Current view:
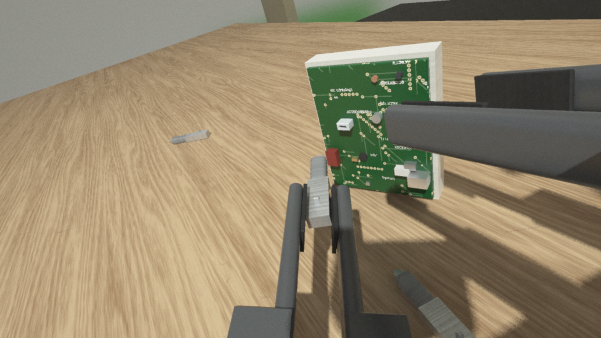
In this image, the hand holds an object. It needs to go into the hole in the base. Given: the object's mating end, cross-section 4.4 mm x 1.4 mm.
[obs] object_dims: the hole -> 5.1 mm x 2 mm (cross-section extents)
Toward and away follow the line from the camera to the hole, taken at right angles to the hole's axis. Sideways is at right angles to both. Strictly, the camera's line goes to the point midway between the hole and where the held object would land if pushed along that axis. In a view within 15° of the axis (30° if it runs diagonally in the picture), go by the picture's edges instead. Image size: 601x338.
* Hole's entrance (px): [342, 127]
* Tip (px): [319, 156]
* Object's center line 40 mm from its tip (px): [318, 208]
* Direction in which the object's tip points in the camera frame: [0.04, -0.59, 0.80]
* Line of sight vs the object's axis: 34°
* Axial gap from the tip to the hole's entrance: 26 mm
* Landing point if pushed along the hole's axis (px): [340, 132]

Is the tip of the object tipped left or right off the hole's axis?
Left

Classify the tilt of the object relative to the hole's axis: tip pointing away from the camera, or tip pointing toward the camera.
Away

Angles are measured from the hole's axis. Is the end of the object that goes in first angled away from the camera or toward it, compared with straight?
away

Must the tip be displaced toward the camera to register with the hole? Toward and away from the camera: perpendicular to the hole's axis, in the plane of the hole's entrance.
Yes

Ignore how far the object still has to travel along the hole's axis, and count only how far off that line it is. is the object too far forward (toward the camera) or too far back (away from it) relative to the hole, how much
too far back, 4 mm

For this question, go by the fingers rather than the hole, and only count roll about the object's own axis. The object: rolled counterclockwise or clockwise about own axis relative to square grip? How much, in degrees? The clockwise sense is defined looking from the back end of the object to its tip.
Hard to tell from this view: probably between 3° clockwise and 36° counterclockwise. I'd look again from closer, or from another side.

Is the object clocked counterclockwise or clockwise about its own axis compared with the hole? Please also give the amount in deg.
Can't tell exactly from this view: somewhere between 23° clockwise and 16° counterclockwise. I'd look again from closer, or from another side.

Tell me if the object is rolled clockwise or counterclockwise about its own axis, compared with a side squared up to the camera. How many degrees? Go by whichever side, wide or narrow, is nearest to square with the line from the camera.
Unclear from this view: somewhere between 2° counterclockwise and 40° counterclockwise. A closer look or another angle would help.
